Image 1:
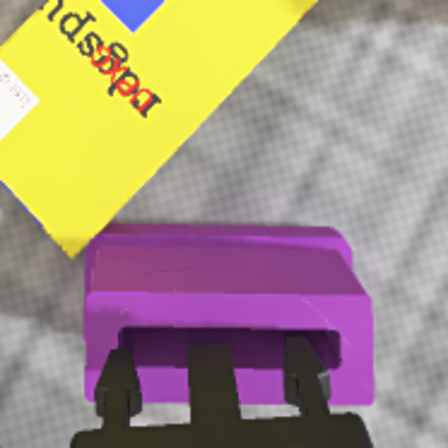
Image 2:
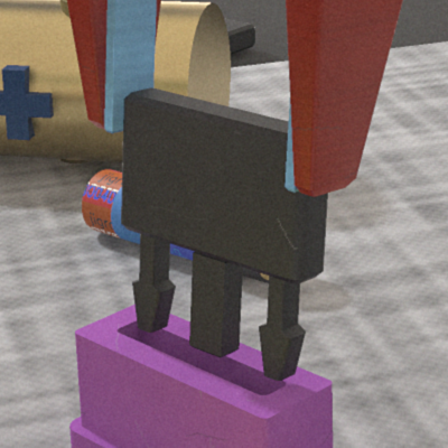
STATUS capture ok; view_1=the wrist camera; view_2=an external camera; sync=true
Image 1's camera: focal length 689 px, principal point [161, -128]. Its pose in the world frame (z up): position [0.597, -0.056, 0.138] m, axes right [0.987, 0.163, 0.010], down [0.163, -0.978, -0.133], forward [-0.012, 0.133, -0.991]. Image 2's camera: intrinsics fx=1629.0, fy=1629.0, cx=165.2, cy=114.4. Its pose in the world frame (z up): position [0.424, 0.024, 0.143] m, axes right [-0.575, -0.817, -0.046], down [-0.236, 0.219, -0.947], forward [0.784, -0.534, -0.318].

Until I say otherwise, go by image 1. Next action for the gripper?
Tilt the held clip's rear end 5.7 degrees closer to the camera, pivoting on its leading end. Twist it 4.7 degrees clockwise, as seen from its rear end. Shift the held clip 3.4 mm right. Then push it straight in.

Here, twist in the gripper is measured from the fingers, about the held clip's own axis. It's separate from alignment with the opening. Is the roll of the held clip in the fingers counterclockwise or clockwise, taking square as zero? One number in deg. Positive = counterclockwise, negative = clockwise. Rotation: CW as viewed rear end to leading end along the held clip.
4.7

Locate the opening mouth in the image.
[229, 348]

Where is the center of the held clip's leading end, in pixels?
[208, 357]

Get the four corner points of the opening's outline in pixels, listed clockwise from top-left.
[118, 326], [340, 329], [341, 370], [117, 367]

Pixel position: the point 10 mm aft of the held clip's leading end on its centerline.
[214, 406]

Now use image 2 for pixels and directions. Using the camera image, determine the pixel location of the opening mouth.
[198, 356]

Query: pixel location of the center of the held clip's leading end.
[214, 349]

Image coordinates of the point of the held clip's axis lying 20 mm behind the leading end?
[219, 230]

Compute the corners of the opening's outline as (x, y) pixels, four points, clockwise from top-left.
[113, 330], [139, 319], [289, 383], [264, 397]

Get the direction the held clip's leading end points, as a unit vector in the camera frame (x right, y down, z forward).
[-0.03, 0.97, 0.26]

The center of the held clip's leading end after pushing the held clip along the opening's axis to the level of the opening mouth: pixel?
[214, 361]

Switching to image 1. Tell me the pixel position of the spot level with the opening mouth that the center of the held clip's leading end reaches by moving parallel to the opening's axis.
[207, 349]
